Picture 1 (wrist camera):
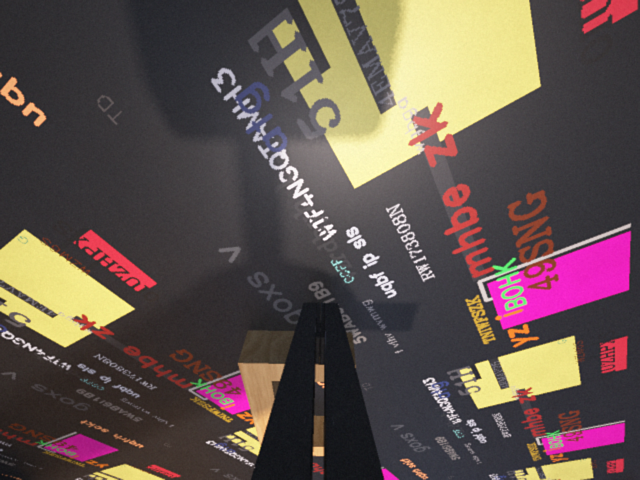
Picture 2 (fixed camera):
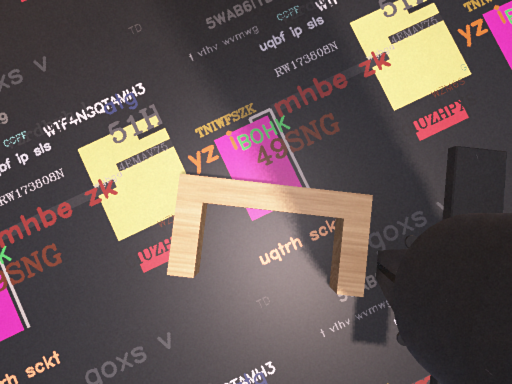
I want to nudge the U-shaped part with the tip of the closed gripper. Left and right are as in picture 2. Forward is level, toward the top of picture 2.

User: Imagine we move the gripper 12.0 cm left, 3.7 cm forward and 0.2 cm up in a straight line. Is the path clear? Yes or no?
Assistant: No
